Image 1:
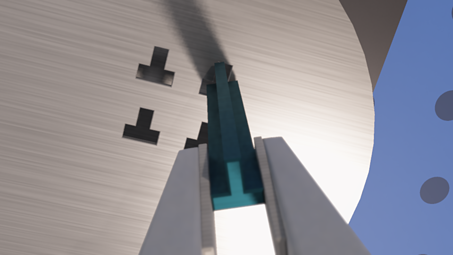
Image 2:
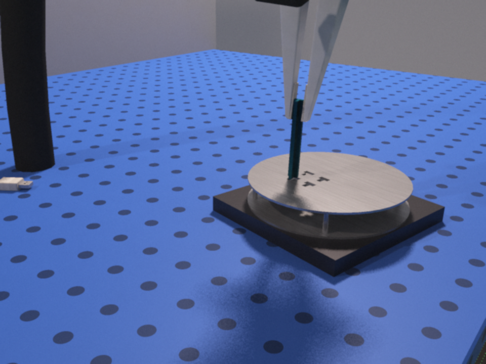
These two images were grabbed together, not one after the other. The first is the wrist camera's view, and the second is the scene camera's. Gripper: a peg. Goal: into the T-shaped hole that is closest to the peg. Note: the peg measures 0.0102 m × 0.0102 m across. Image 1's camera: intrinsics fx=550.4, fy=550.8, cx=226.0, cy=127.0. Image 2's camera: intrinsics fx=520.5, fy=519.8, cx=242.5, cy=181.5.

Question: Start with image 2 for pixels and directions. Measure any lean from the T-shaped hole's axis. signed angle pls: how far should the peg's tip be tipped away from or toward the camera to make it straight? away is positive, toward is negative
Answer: -2°
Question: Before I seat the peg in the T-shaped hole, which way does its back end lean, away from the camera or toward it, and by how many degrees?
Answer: Toward the camera, by 2 degrees.
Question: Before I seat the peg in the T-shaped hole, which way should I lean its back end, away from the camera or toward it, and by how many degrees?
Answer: Away from the camera, by 2 degrees.
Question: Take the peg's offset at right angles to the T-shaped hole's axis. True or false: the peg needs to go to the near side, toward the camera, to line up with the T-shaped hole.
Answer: False
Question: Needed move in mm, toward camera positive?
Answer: -1.3 mm
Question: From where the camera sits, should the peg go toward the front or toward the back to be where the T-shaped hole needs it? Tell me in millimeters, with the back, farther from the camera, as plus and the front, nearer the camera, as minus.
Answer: +1.3 mm
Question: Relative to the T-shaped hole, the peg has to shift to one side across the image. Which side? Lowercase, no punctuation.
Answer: right
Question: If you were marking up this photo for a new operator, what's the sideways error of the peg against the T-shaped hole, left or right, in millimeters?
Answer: Left, 0.8 mm
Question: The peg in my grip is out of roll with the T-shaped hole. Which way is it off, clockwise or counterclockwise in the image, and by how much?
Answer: Counterclockwise, by 23°.
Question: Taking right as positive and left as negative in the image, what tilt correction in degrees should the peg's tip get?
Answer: 2°
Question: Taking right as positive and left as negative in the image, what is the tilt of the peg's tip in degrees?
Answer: -2°
